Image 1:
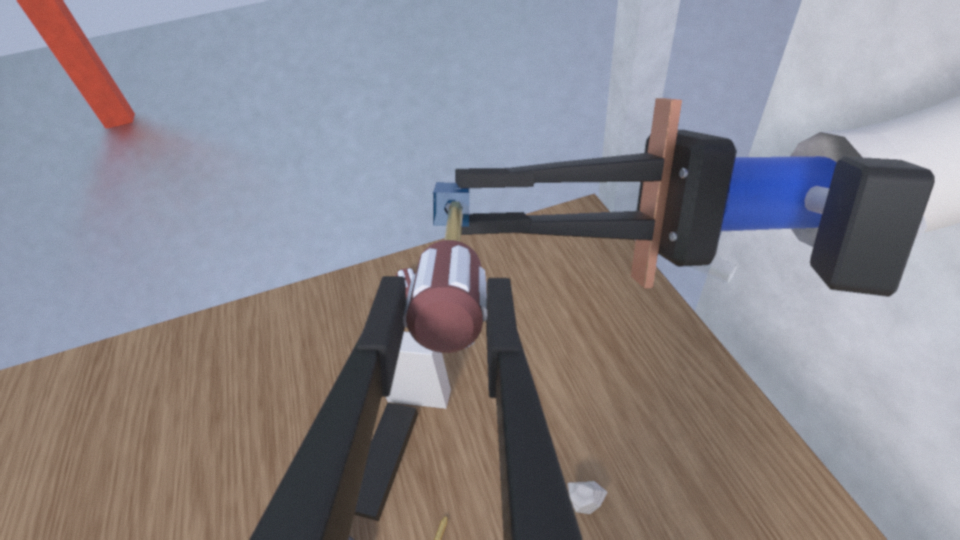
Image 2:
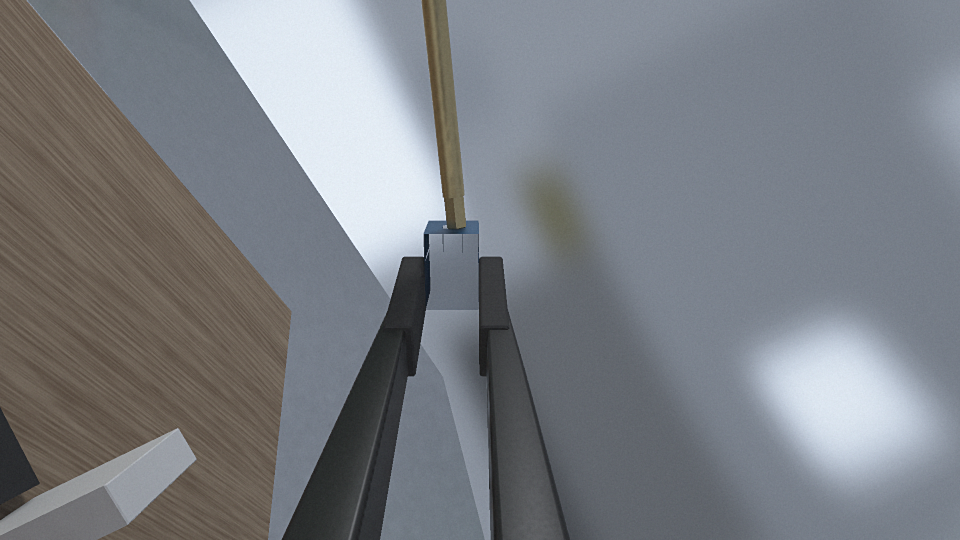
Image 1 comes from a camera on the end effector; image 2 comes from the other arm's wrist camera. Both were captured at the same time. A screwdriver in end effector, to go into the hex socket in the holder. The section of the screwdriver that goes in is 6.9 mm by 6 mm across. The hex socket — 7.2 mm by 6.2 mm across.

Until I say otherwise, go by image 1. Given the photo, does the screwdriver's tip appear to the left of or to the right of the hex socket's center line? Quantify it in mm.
2.4 mm right
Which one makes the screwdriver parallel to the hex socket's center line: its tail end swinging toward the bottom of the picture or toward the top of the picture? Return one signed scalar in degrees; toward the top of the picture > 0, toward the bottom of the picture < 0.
5
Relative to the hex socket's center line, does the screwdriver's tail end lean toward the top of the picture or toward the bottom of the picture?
down
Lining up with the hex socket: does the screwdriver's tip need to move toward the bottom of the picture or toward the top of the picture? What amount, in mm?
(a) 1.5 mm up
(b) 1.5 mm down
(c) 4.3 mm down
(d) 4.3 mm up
b
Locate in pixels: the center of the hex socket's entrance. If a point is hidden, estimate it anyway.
(451, 209)
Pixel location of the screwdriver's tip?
(455, 206)
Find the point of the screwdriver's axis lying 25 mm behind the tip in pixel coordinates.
(454, 225)
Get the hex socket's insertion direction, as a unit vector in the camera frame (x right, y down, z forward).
[-0.01, -0.36, 0.93]
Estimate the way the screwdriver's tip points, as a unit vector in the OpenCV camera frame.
[0.00, -0.44, 0.90]
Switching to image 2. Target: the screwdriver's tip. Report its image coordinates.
(456, 227)
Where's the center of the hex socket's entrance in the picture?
(452, 226)
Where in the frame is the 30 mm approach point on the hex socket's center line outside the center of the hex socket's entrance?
(450, 129)
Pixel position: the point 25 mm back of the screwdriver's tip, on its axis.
(448, 146)
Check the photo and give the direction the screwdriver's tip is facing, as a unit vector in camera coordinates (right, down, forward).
[0.09, 0.95, 0.31]
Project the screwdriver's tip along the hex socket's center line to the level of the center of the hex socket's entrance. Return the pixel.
(456, 228)
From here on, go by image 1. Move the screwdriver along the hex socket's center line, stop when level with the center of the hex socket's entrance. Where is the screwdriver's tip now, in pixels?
(455, 206)
